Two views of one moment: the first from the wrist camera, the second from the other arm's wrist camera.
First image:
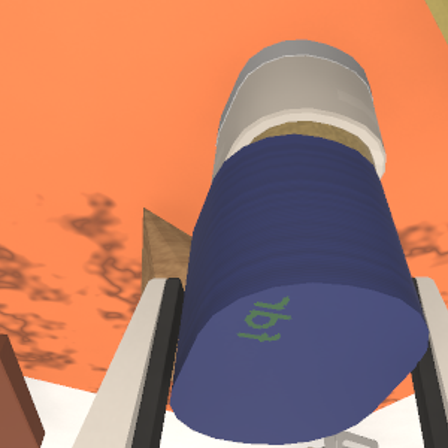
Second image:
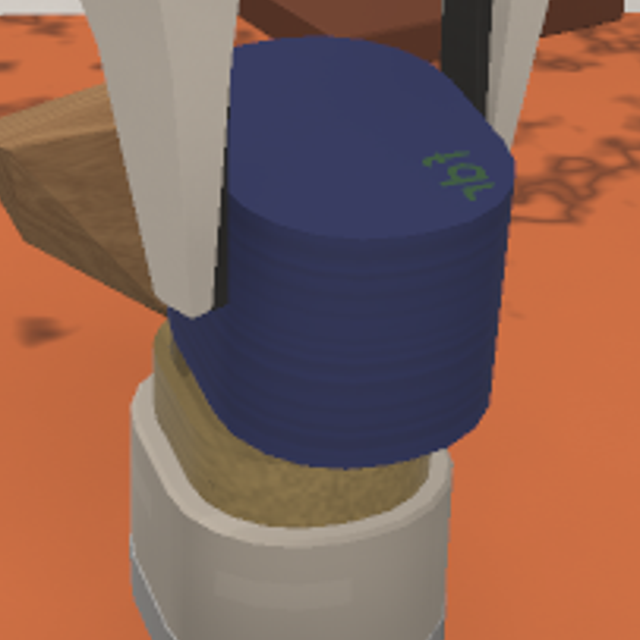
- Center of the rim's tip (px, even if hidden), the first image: (295, 219)
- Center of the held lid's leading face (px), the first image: (283, 222)
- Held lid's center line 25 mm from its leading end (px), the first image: (292, 349)
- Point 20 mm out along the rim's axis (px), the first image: (298, 315)
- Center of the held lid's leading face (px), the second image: (327, 350)
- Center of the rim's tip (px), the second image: (291, 370)
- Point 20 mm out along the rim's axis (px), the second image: (295, 214)
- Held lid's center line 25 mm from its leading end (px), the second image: (339, 162)
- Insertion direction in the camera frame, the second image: [-0.07, 0.92, 0.40]
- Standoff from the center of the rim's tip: 3.2 mm
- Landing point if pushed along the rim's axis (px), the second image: (326, 374)
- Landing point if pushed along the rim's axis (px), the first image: (283, 209)
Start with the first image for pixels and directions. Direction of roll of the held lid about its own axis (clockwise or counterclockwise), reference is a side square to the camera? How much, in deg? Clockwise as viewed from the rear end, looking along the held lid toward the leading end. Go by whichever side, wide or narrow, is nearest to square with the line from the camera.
Clockwise, 23.4°
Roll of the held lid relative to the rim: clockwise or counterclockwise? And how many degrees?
Counterclockwise, 1.9°
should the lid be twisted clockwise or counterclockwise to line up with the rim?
clockwise
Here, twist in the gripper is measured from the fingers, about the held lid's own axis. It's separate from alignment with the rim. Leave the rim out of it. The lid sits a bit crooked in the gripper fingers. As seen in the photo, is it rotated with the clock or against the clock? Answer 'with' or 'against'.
with
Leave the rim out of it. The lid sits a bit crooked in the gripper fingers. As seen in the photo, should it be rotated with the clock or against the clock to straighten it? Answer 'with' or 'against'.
against
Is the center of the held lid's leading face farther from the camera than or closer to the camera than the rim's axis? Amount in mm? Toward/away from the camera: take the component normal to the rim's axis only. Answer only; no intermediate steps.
Closer, 3.4 mm
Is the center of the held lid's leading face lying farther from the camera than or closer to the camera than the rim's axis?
Closer
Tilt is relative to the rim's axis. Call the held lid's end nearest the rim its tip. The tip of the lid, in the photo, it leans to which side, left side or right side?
left
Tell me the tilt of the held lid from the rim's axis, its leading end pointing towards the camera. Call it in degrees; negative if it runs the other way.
-4.8
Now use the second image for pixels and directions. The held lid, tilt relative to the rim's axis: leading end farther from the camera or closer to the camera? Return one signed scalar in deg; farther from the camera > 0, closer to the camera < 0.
5.4
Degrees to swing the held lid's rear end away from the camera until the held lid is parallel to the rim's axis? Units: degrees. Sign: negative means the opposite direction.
5.4
